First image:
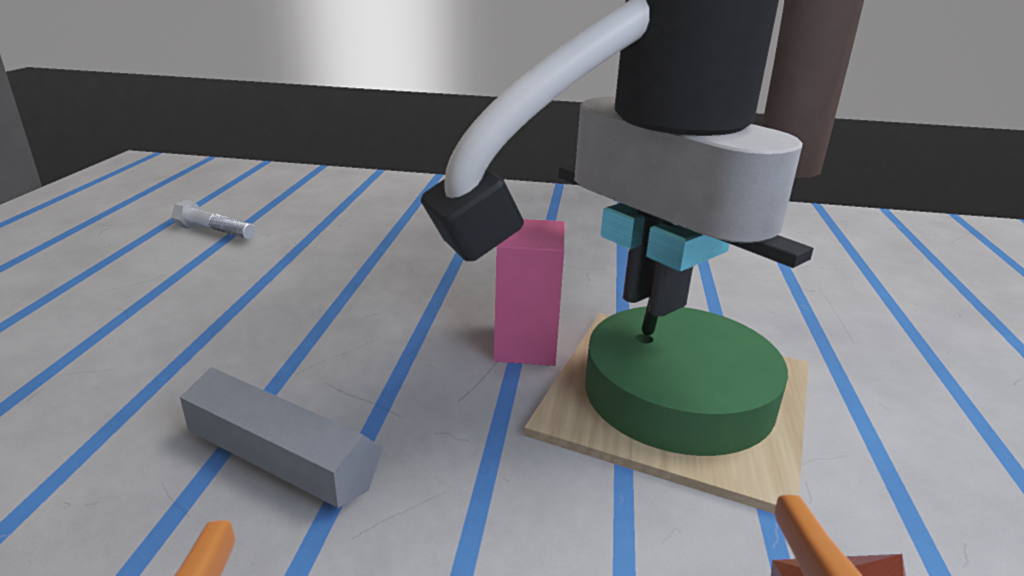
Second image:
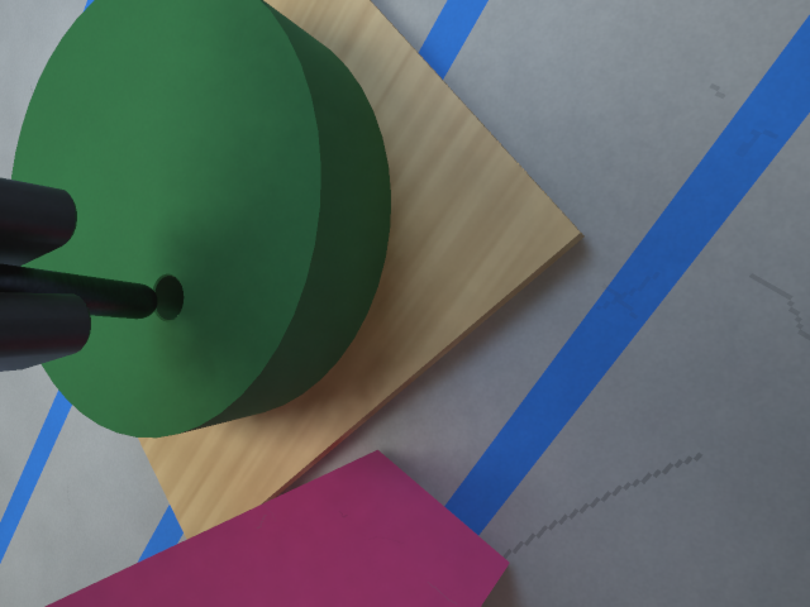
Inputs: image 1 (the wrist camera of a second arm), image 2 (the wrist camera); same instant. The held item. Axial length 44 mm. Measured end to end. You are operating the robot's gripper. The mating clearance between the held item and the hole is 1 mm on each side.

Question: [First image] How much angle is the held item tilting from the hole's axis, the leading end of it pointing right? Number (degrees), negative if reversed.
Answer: -4
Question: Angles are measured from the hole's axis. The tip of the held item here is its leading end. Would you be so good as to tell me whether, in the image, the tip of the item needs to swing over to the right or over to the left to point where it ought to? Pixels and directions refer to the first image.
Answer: It needs to swing 4° over to the right.
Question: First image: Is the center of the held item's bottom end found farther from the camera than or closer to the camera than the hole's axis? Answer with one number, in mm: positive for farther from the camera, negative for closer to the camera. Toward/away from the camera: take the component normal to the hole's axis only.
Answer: 2.1
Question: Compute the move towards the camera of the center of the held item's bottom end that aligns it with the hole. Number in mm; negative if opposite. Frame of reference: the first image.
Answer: 2.1
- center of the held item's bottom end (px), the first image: (646,334)
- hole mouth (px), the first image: (644,338)
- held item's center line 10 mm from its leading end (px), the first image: (650,318)
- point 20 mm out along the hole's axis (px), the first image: (649,304)
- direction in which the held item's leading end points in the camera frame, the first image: [-0.09, 0.84, 0.53]
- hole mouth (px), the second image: (167,297)
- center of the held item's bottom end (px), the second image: (153,303)
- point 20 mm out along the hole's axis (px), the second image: (61,295)
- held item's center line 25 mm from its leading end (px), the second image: (9,286)
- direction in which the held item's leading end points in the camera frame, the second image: [0.48, 0.10, 0.87]
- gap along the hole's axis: 1.5 mm
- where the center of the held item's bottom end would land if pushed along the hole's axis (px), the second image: (160,303)
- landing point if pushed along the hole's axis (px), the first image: (646,336)
